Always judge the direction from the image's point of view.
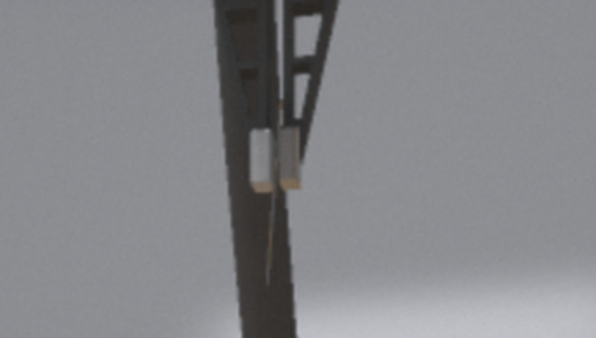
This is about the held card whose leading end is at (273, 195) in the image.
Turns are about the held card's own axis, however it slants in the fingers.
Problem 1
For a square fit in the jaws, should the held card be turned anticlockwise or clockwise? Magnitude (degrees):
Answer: anticlockwise, 11°
